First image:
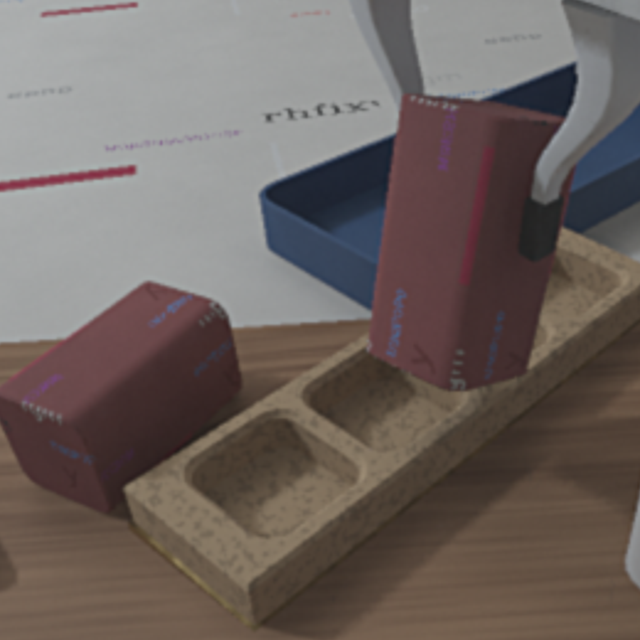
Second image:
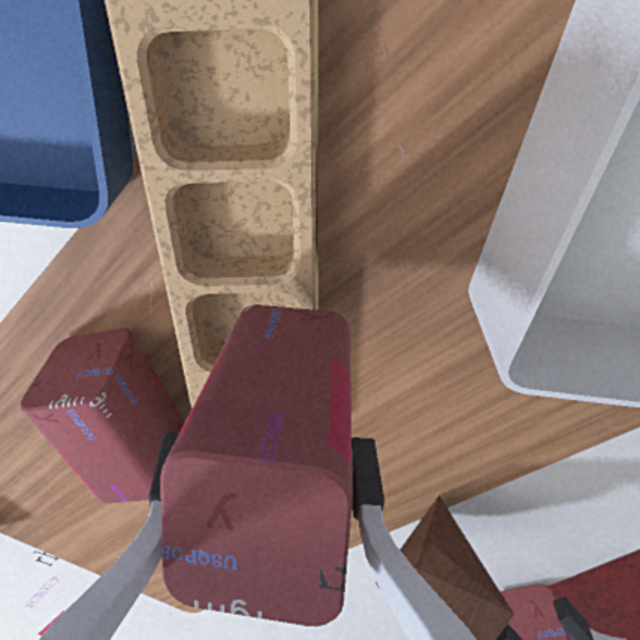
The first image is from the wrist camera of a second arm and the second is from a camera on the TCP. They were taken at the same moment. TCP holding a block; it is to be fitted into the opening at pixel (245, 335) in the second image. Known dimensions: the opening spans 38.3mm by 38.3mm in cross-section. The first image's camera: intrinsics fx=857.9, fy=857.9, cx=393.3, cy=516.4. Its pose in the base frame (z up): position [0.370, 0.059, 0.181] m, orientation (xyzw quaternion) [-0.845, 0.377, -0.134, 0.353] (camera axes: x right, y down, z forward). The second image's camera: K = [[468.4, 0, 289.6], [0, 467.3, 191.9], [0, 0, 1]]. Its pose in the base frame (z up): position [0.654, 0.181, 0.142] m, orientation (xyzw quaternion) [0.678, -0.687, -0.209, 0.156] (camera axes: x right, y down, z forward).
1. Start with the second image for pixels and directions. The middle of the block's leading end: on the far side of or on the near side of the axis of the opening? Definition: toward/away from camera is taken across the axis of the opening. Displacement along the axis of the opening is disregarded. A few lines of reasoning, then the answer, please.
The second image: tip at (291, 358), opening at (245, 335)
The first image: tip at (447, 362), opening at (385, 393)
Let g be the gap along the axis, d the offset away from the second image's camera, and s the offset to the right in the second image
s ≈ 16.7 mm
In the second image it looks 6.2 mm out along the axis: 0.73 g + 0.68 d - 0.04 s = 6.2
In the first image it looks 9.3 mm out along the axis: 0.76 g - 0.43 d - 0.48 s = 9.3
Solving: g = 17.7 mm, d = -8.9 mm
=> Near side
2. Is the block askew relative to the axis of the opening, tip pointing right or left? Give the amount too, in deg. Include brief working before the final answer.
Tip at (291, 358)
50 mm back along its center line: (266, 475)
If it were straight, that would be at (293, 524)
The difference has a component of 29.7 px left
At about 4.22 px/mm, that's 29.7 / 4.22 = 7.0 mm
Its back end leans asin(7.0 / 50) = 8° that way, so its tip points right
=> 8° right
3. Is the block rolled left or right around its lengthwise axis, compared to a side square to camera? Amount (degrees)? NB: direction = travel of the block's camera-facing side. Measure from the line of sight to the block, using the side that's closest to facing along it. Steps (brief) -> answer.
Across its tip, its midline runs from (239, 352) to (345, 363)
Square to the camera, that would run from (240, 345) to (344, 371)
So it's rolled about 8° left
=> 8° left
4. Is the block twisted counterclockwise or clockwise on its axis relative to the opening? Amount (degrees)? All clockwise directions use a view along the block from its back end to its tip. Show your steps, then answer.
Across its tip, its midline runs from (239, 352) to (345, 363)
Matched to the opening, that would run from (239, 355) to (345, 361)
So it's rolled about 3° clockwise
=> 3° clockwise
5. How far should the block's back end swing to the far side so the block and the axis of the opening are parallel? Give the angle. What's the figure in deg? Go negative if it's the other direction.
18
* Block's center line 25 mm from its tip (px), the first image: (463, 276)
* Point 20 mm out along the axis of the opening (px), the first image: (385, 341)
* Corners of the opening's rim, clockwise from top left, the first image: (297, 395), (382, 340), (472, 392), (388, 455)
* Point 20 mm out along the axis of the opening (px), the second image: (241, 380)
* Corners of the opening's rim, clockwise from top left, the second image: (188, 298), (295, 295), (298, 368), (201, 370)
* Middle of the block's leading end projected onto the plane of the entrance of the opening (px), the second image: (291, 319)
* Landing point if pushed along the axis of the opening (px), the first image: (443, 408)
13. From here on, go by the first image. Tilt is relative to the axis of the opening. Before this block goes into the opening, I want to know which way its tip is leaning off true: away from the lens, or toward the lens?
Toward the lens
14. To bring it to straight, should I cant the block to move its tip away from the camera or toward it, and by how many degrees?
Tip away from the camera, 19°
